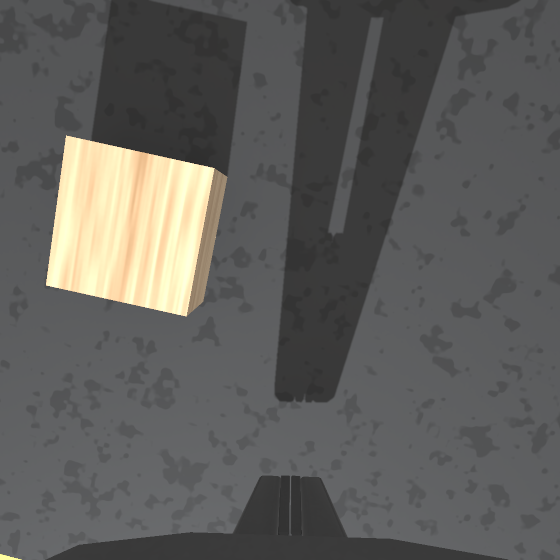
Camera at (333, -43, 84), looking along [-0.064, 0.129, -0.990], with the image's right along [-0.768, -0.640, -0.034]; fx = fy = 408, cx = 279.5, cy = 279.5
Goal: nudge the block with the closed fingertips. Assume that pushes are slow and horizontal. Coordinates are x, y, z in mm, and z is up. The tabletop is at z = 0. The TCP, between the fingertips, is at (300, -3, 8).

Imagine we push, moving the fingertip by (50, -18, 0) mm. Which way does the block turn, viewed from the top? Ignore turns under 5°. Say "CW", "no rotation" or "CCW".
no rotation
